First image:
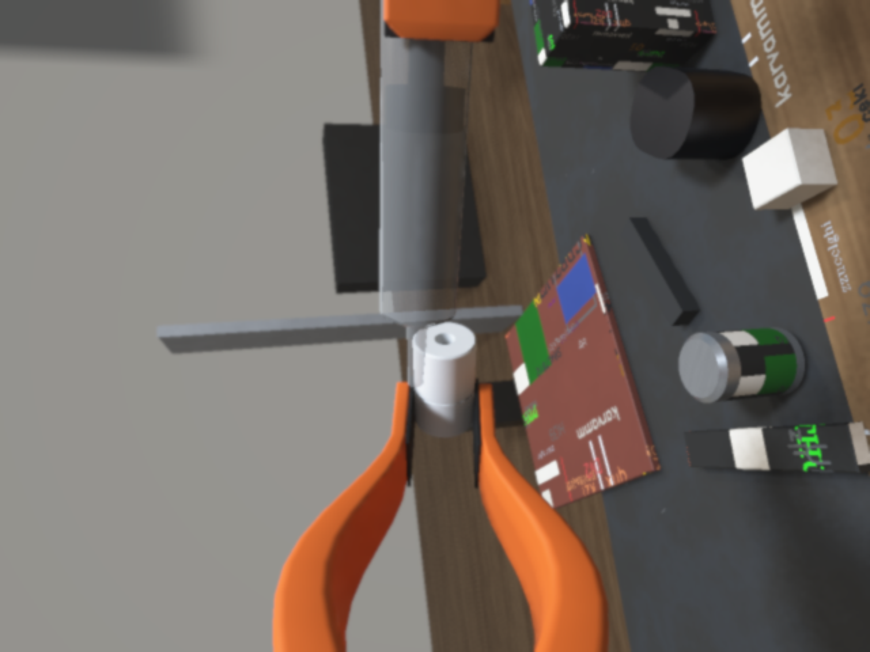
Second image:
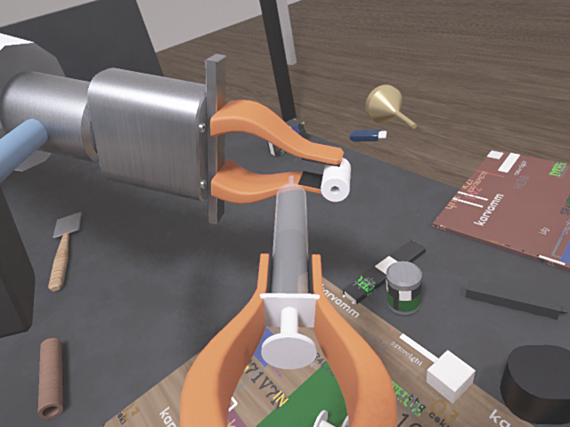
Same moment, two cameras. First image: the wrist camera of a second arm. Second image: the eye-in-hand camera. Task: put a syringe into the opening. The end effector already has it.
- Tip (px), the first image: (415, 383)
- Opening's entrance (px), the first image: (444, 338)
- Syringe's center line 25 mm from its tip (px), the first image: (419, 258)
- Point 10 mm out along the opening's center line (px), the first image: (444, 300)
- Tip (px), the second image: (291, 178)
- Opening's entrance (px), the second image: (335, 190)
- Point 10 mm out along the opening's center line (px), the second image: (333, 200)
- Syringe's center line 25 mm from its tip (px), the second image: (291, 208)
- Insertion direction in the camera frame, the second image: [0.16, -0.56, 0.82]
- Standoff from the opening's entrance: 5.0 mm
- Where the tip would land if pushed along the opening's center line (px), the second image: (293, 173)
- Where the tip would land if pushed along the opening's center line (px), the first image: (416, 403)
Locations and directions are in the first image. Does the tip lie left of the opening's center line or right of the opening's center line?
Left
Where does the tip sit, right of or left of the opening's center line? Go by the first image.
Left
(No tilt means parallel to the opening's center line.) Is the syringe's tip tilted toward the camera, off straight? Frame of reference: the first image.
Yes.
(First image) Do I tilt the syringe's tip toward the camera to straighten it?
No.
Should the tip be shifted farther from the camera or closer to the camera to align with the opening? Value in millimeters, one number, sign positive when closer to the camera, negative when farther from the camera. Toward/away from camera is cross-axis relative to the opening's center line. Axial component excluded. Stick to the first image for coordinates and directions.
-21.9
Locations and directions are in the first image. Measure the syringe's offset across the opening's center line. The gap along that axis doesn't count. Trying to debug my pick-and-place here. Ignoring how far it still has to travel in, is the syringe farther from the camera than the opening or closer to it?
Closer
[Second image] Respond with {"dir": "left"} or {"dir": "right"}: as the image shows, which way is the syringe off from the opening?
{"dir": "left"}
